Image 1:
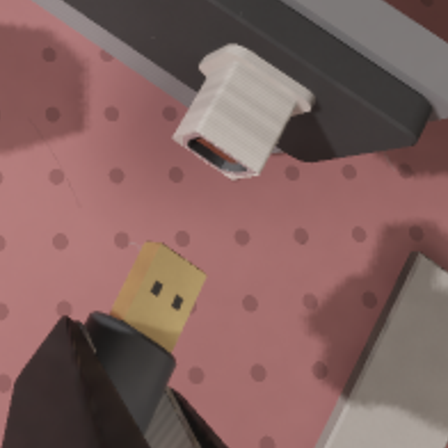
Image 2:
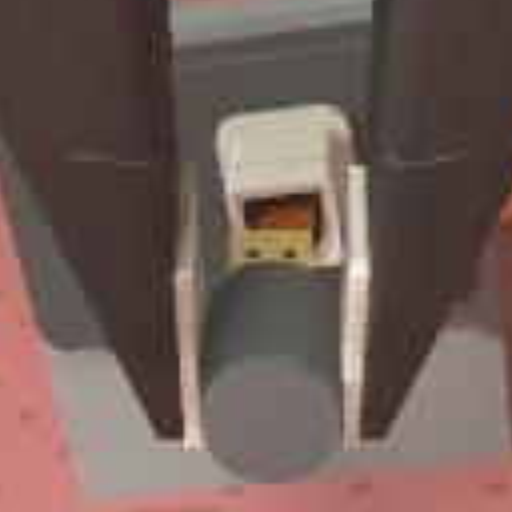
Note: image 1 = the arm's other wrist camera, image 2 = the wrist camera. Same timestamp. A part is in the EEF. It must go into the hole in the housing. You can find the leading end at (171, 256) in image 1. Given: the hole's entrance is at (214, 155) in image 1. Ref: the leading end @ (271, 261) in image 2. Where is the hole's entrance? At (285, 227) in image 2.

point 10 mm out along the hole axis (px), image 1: (183, 211)
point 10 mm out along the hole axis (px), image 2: (283, 273)
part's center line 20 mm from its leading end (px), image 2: (271, 360)
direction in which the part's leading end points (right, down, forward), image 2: [0.00, -0.51, 0.86]
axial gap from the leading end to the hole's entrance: 17.8 mm
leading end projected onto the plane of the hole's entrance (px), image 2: (276, 180)
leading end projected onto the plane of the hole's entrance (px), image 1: (229, 151)
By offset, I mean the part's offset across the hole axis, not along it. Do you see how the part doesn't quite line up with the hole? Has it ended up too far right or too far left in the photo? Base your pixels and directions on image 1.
It's ended up too far right.
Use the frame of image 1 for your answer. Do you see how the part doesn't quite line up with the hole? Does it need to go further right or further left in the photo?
It needs to go further left.
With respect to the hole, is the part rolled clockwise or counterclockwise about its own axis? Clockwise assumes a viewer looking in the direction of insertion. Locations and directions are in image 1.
clockwise
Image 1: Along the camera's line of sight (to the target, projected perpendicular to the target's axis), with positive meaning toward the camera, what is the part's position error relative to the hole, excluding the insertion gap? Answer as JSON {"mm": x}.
{"mm": 5.6}
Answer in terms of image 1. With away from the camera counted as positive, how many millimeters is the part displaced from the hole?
-5.6 mm
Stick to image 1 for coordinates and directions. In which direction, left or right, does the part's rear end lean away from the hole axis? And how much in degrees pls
3° right
